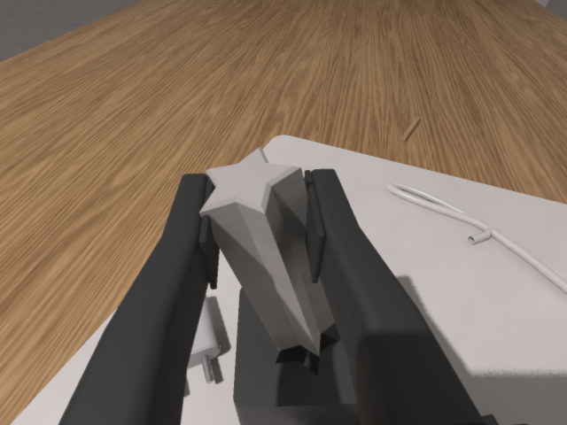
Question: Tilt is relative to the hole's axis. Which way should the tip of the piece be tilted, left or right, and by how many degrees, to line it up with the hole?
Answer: Left, 13 degrees

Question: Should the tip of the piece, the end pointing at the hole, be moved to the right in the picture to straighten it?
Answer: No

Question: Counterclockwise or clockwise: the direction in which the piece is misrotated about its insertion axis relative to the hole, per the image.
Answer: counterclockwise

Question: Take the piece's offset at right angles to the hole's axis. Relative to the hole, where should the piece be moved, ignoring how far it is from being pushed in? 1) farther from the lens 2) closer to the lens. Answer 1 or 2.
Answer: 2

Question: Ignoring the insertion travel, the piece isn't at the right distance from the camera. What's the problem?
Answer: It's too far from the camera.

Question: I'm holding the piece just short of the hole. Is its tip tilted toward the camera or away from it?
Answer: Away from the camera.

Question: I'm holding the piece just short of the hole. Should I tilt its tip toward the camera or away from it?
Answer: Toward the camera.

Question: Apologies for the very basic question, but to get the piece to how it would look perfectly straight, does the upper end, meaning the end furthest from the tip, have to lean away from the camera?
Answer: Yes
